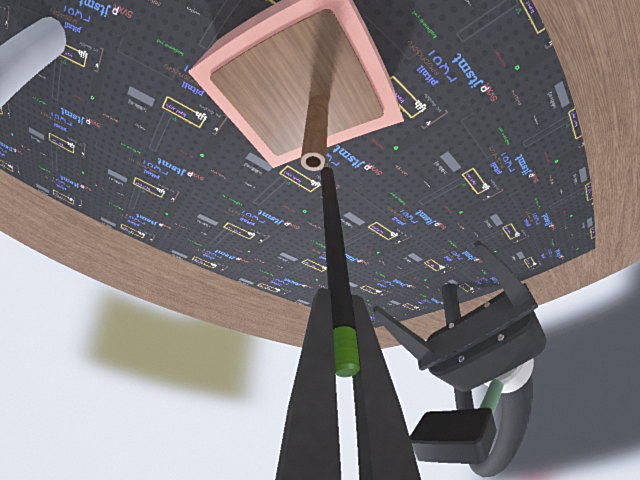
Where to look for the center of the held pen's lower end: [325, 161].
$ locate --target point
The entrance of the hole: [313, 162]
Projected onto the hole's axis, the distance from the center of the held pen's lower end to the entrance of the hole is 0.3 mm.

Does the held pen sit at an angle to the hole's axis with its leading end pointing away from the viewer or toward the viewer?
Away
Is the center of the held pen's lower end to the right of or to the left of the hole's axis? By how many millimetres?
Right, 7.8 mm
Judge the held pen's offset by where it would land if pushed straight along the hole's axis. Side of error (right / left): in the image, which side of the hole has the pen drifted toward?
Right
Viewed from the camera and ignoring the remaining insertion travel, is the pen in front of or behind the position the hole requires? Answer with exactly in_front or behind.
in_front
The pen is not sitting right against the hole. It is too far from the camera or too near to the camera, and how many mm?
Too near to the camera, by 1.5 mm.
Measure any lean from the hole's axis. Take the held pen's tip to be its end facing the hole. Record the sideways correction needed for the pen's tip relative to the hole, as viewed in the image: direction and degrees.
Right, 3°
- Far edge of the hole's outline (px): [312, 167]
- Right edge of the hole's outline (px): [320, 162]
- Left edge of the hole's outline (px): [305, 161]
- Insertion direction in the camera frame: [0.06, -0.83, 0.56]
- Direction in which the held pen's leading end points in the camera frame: [0.00, -0.59, 0.81]
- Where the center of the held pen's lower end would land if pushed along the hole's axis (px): [325, 161]
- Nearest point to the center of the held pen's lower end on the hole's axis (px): [313, 162]
